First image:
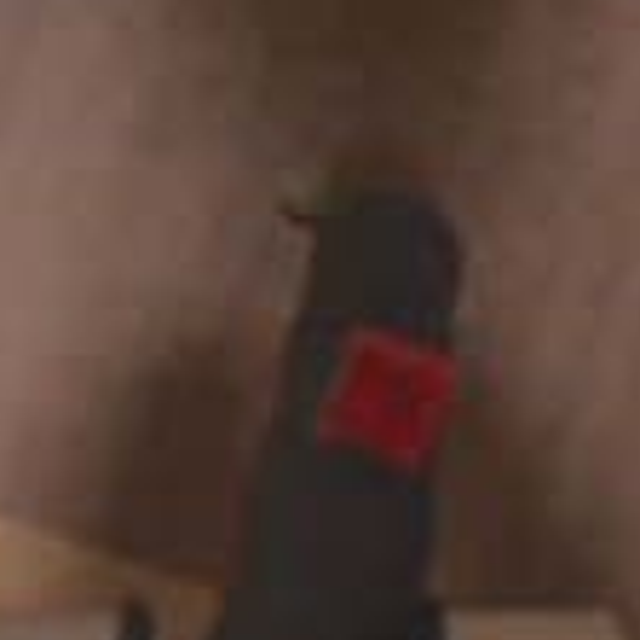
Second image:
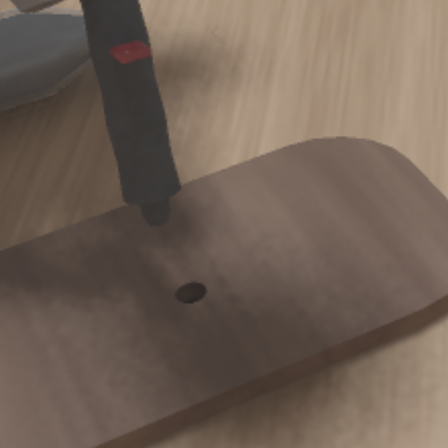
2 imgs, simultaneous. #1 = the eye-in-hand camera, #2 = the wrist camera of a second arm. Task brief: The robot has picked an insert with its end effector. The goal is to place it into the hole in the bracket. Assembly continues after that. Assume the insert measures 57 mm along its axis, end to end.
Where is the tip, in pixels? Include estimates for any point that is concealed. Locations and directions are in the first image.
(394, 219)
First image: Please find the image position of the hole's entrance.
(311, 192)
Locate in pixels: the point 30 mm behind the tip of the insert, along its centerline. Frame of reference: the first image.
(334, 543)
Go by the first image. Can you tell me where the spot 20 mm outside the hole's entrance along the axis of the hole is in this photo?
(317, 270)
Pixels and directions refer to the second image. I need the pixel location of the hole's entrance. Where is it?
(191, 292)
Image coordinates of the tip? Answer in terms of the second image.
(158, 222)
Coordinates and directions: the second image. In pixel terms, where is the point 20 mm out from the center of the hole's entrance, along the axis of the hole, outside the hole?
(169, 193)
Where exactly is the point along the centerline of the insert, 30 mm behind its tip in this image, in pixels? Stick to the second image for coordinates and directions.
(116, 31)
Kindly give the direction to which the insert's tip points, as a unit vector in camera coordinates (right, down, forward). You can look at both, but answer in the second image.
[0.17, 0.95, 0.27]
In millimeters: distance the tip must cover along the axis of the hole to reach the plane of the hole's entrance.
18.5 mm
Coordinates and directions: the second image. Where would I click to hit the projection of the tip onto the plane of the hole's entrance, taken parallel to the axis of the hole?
(179, 315)
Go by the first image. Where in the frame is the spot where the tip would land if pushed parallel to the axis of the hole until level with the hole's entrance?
(378, 155)
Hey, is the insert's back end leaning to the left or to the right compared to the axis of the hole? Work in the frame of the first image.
Left
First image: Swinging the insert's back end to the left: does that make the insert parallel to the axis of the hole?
No
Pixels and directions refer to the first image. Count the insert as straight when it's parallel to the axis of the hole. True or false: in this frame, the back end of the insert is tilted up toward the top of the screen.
False
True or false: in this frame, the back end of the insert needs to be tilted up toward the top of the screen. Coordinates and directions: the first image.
True
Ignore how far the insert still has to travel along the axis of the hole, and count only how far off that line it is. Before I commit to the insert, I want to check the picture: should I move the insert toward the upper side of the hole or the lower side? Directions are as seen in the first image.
Move it toward the lower side in the picture.
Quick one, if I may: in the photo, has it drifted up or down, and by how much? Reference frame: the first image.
Up, 2.5 mm
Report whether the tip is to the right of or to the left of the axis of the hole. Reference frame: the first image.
Right
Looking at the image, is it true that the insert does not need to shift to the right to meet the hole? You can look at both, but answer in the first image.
Yes
